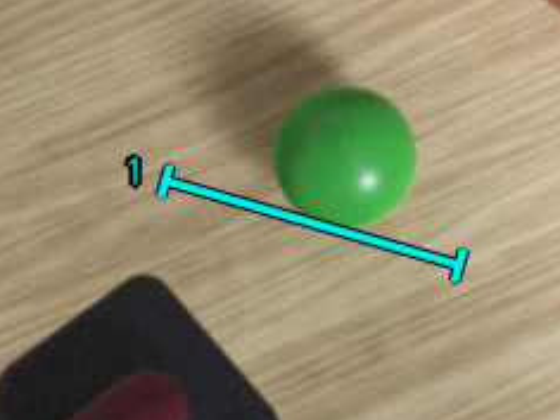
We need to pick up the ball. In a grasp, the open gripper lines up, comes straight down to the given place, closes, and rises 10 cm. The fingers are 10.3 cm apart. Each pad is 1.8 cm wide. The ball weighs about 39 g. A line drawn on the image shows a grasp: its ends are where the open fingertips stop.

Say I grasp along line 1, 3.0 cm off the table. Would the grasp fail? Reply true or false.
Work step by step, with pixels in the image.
Open fingertips: (165, 180) and (459, 265)
Way in: clear.
The fingers overlap it by 1.4 cm from their tips.
They only catch its edge, so the first finger pushes it aside.
Answer: true
